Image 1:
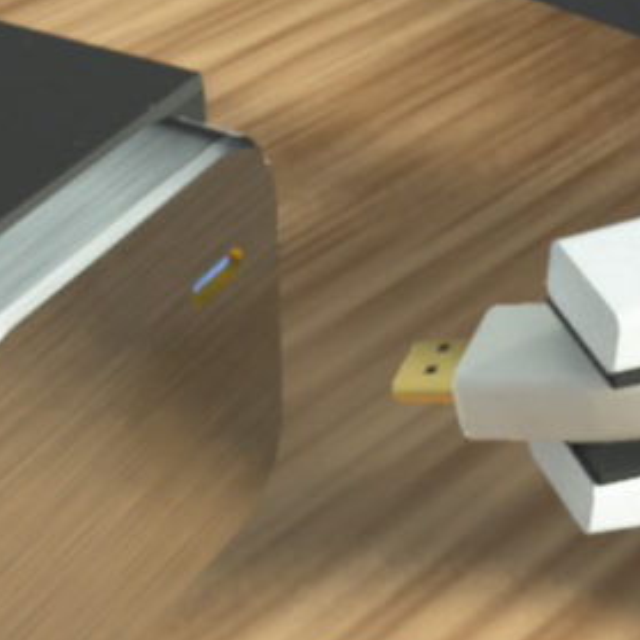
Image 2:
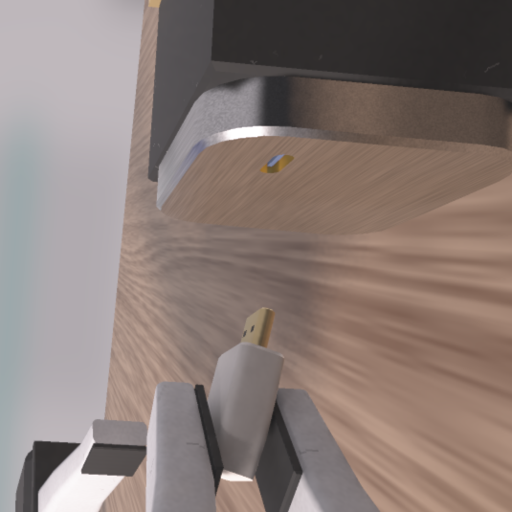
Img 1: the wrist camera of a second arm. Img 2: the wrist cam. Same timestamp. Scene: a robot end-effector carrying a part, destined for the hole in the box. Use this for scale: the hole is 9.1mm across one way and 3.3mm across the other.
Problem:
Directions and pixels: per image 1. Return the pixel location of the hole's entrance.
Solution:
x=217, y=277
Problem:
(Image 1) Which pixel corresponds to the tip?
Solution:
x=406, y=370
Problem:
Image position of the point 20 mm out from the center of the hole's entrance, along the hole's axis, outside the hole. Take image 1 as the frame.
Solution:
x=395, y=333
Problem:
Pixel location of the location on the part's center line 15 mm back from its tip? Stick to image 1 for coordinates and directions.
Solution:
x=563, y=370
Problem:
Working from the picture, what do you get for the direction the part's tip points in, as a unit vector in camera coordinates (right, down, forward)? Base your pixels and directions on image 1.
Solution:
[-0.90, 0.00, 0.43]
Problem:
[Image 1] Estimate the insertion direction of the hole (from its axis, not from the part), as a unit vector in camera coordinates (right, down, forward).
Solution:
[-0.87, -0.29, 0.41]
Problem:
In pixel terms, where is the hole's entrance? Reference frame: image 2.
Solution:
x=276, y=164
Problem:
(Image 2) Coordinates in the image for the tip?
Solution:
x=260, y=314
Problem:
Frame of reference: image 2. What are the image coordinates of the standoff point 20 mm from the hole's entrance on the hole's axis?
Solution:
x=272, y=288
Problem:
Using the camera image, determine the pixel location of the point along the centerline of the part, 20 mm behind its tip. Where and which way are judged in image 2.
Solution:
x=230, y=435
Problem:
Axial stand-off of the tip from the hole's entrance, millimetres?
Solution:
23.6 mm
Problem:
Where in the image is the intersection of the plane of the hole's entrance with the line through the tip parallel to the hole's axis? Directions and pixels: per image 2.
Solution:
x=265, y=173
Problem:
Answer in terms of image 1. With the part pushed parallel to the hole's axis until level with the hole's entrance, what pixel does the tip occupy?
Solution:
x=190, y=300
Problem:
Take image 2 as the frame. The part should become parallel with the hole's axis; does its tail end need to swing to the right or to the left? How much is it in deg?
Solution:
right, 10.7°
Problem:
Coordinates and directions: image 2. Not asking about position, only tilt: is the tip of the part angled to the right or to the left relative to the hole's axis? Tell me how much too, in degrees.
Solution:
right, 10.7°
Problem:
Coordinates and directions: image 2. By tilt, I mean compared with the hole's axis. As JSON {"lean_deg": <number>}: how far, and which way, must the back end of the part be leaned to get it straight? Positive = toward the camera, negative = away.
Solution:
{"lean_deg": -12.8}
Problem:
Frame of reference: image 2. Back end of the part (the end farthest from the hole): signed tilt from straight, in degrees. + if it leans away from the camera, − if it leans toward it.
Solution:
-12.8°
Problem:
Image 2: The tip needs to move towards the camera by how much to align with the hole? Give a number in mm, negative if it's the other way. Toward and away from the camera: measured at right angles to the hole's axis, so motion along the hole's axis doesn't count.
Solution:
4.6
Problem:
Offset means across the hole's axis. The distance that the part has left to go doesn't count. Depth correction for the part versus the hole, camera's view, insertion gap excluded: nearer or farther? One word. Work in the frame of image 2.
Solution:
nearer
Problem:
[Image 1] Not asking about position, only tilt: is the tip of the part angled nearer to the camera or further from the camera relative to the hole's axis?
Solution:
further
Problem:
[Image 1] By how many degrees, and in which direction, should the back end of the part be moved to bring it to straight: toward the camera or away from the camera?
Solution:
2.3°, away from the camera
